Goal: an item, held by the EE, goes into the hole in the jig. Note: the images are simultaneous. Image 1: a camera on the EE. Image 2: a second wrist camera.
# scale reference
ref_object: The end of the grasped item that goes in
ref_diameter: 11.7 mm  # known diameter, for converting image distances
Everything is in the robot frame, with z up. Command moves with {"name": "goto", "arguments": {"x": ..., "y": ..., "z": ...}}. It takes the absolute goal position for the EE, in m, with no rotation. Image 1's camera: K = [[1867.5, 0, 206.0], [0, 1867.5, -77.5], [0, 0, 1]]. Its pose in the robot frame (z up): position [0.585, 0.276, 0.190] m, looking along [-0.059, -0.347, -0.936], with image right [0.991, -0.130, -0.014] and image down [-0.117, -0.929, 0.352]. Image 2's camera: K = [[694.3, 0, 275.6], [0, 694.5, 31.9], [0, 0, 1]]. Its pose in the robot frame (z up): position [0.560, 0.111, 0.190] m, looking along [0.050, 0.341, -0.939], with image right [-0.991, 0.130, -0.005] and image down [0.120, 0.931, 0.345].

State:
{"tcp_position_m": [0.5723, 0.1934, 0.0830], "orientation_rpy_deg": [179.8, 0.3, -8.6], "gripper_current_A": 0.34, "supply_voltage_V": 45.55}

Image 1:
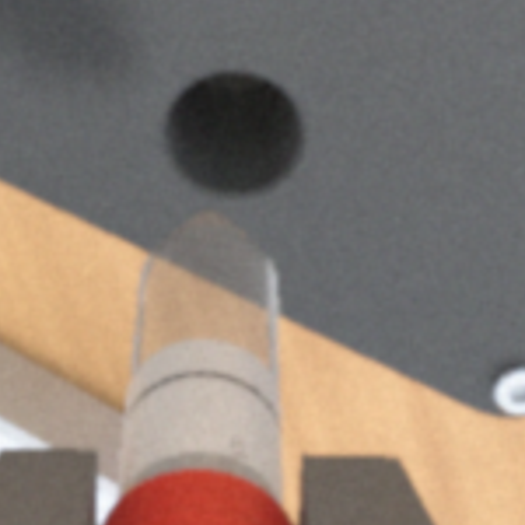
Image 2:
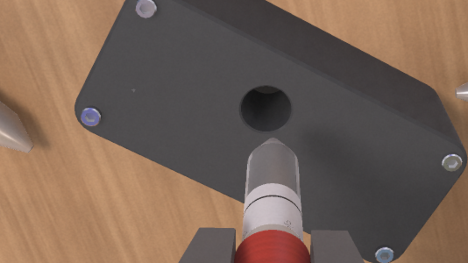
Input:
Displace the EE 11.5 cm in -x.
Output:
{"name": "goto", "arguments": {"x": 0.4573, "y": 0.1934, "z": 0.0830}}

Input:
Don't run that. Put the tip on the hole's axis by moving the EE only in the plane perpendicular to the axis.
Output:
{"name": "goto", "arguments": {"x": 0.5743, "y": 0.1930, "z": 0.0830}}
